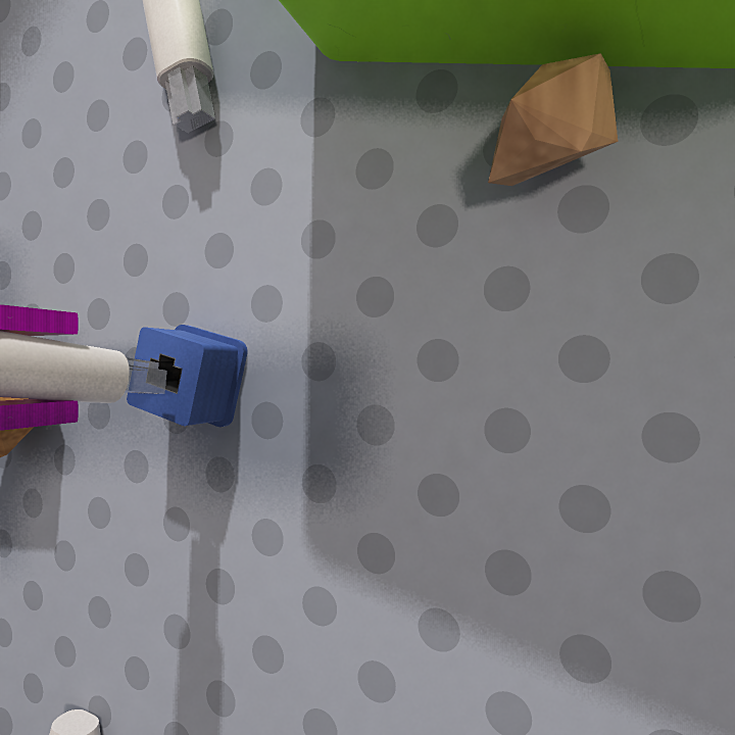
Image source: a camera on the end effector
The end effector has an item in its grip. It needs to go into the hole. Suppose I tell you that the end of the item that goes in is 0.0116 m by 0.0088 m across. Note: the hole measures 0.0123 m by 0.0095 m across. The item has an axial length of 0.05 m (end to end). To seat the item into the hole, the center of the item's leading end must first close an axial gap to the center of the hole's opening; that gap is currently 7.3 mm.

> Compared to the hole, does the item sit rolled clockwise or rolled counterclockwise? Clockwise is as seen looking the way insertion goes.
Counterclockwise
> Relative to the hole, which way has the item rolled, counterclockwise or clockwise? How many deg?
14.7° counterclockwise
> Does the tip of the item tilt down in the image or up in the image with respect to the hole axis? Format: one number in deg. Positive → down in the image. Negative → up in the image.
6.6
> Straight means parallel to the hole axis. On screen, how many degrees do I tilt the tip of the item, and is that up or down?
6.6°, up
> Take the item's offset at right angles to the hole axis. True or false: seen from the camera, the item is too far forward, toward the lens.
True
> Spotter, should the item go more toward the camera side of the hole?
No
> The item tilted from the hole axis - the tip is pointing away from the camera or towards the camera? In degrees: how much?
1.0° towards
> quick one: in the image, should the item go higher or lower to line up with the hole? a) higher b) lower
a
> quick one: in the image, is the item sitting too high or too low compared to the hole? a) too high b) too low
b
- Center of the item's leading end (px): [151, 382]
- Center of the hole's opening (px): [163, 375]
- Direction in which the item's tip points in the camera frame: [0.40, 0.11, 0.91]
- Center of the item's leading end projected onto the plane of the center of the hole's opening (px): [170, 381]
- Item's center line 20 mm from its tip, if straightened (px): [88, 384]
